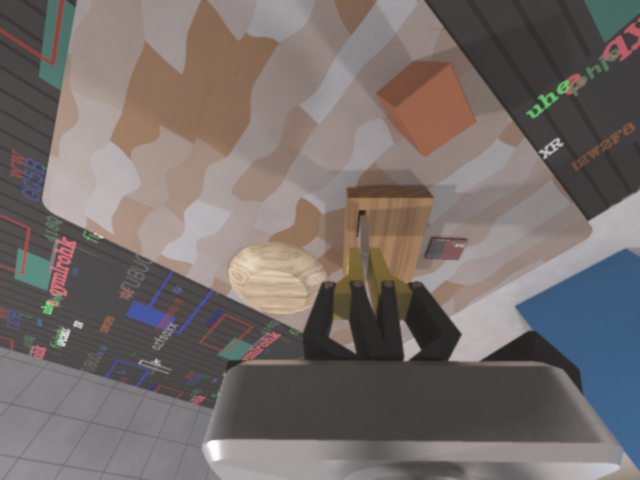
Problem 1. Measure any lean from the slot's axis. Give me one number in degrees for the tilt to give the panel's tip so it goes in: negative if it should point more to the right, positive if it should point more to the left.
+6°
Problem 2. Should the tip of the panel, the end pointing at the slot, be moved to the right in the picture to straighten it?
No
